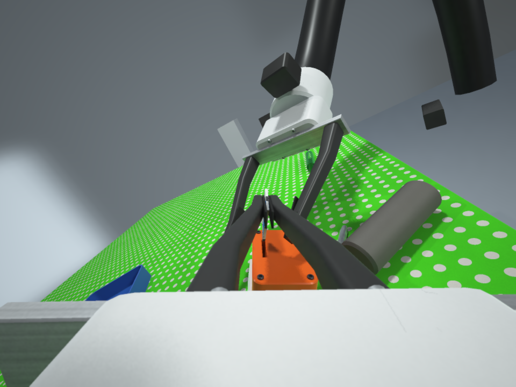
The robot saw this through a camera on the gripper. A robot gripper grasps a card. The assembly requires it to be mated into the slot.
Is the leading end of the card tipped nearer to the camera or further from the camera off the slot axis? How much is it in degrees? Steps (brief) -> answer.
If it were straight, the card would be seen about 61° from end-on
It's seen about 43° from end-on
Its tail end leans 61 - 43 = 18° nearer to the camera, so its leading end points further from the camera
Final answer: Further, 18°

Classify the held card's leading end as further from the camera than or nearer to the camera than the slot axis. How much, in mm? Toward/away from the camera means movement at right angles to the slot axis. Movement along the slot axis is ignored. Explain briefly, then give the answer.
Leading end at (263, 229), slot at (264, 247)
Gap along the axis ≈ 15.7 mm
Pushed straight in, it lands at (262, 246)
Its miss has a component of 1.1 px further from the camera
Scale that way ≈ 0.68 px/mm
Offset = 1.1 / 0.68 = 1.6 mm
Final answer: Further, 1.6 mm
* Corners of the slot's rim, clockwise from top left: (261, 239), (265, 239), (267, 257), (262, 257)
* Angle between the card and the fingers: 66°
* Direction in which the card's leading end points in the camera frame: [-0.07, 0.79, 0.61]
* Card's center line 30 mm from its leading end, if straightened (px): (264, 194)
